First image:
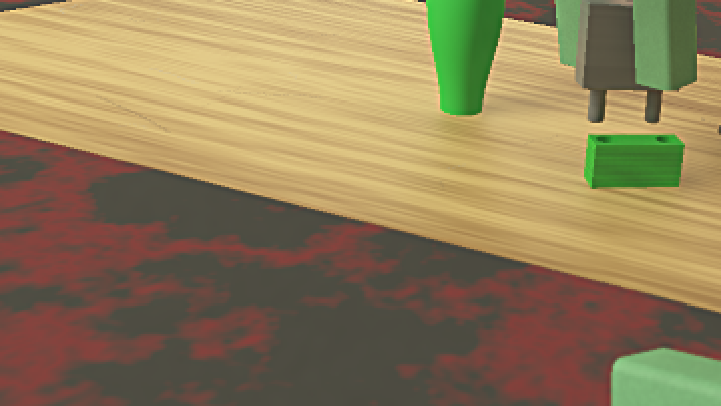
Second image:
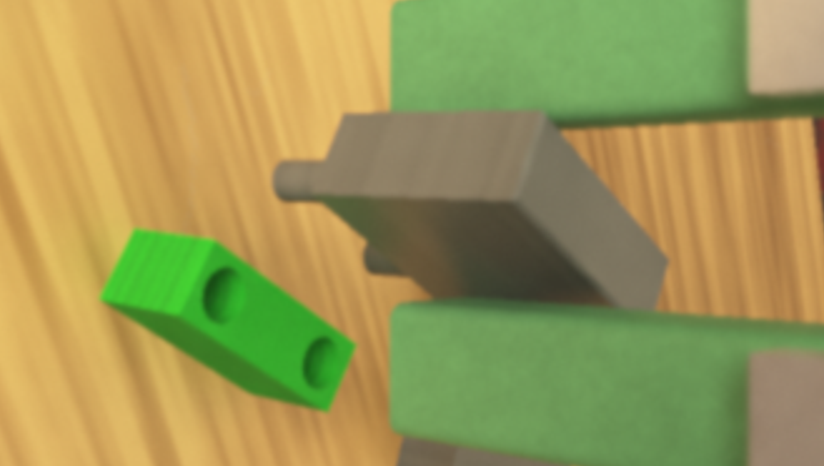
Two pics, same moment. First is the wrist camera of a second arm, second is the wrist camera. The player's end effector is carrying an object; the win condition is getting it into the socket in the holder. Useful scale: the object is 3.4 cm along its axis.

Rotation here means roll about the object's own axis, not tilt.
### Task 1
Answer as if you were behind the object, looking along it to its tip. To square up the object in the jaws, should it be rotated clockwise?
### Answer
no

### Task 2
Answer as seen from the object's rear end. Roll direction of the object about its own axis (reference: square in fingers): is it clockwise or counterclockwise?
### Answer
clockwise
